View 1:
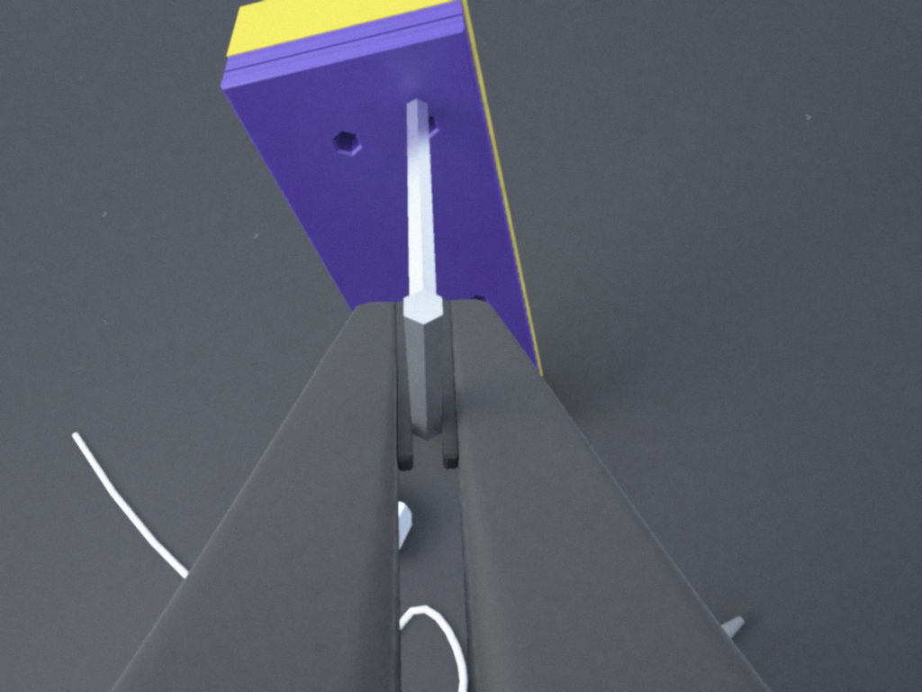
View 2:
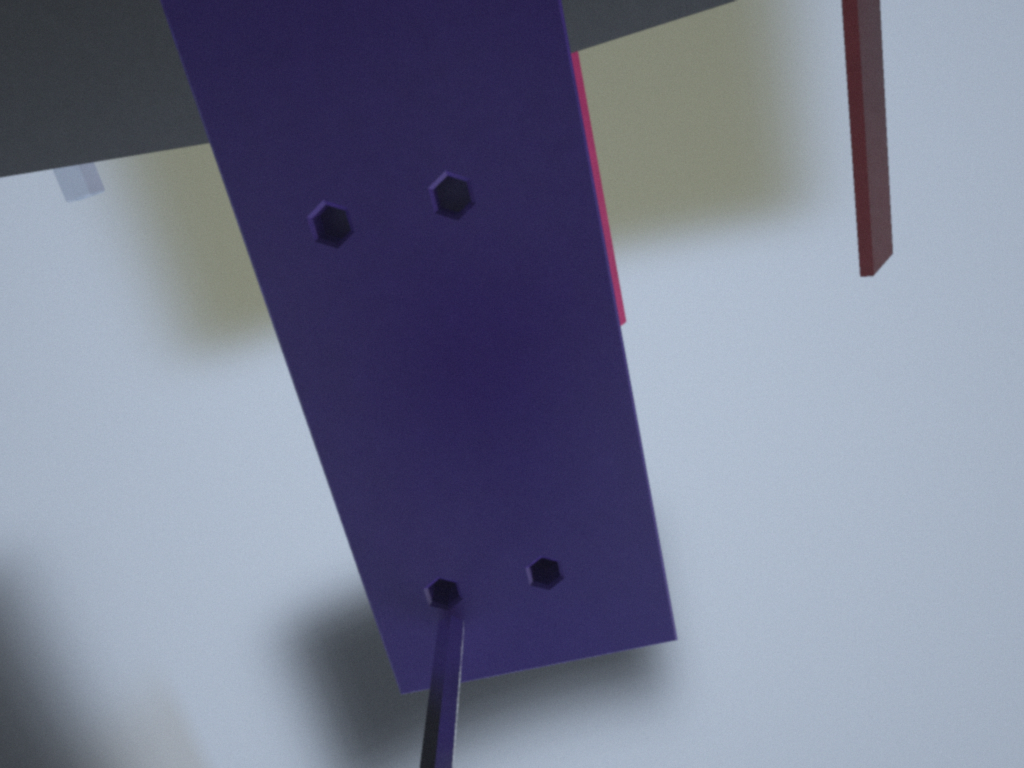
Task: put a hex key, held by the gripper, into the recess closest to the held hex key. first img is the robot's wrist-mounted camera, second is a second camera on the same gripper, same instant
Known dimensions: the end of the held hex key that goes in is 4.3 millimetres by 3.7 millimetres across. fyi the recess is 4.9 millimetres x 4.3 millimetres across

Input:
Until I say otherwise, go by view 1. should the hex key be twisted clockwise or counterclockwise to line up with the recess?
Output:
counterclockwise

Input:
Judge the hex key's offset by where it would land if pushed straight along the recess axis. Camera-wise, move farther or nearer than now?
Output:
Farther

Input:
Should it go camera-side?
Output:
No.

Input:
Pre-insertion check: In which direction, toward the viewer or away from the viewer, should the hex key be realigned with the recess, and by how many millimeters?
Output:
Away from the viewer, 5 mm

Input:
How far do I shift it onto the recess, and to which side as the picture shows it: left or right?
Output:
1 mm to the right

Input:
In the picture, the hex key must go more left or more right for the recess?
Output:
More right

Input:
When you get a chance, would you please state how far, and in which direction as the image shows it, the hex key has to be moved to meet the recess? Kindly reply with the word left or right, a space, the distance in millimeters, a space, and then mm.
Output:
right 1 mm
